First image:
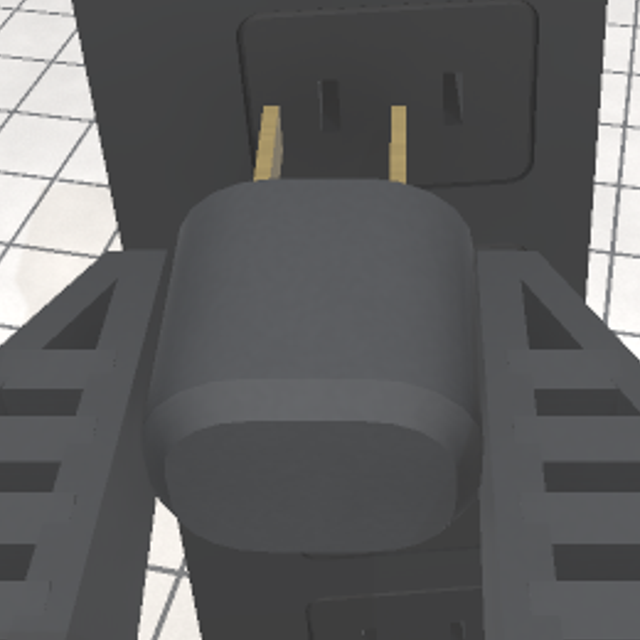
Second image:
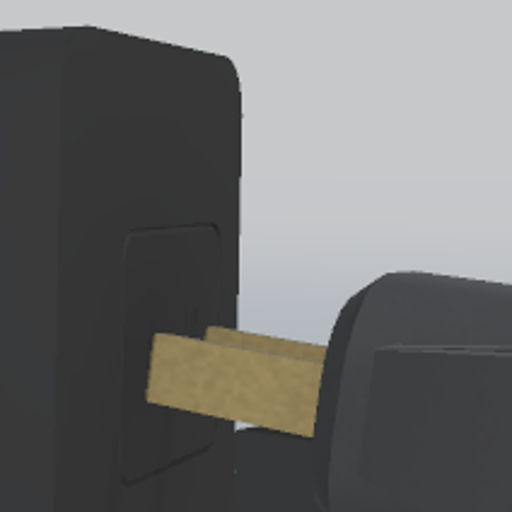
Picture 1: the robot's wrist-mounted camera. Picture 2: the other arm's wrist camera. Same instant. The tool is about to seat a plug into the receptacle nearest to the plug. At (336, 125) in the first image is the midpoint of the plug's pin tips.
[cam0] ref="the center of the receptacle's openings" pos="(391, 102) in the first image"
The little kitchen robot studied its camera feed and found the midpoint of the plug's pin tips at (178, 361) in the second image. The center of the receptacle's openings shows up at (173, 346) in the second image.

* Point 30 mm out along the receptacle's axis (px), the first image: (411, 329)
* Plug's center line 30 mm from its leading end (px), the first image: (319, 386)
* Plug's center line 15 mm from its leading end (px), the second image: (347, 395)
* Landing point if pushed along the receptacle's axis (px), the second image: (154, 359)
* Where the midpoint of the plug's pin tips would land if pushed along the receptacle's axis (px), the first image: (336, 111)

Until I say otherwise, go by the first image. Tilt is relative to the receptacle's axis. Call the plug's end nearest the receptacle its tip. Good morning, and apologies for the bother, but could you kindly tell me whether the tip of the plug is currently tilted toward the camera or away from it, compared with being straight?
Toward

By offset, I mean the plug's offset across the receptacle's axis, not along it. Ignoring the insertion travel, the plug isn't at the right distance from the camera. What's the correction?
Bring it closer to the camera.

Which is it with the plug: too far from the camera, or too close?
Too far from the camera, 0.7 mm.

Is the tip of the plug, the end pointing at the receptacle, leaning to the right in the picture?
Yes

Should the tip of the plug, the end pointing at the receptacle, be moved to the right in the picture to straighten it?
No

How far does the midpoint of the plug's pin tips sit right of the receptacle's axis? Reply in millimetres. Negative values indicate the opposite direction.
-5.7

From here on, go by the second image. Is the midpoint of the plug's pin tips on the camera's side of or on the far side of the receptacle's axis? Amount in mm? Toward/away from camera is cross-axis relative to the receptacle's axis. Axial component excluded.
Camera's side, 5.6 mm

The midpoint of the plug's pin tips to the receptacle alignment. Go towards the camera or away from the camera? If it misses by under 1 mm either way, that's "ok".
Away

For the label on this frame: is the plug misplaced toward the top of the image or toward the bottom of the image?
Bottom

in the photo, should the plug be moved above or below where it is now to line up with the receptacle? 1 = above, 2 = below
1
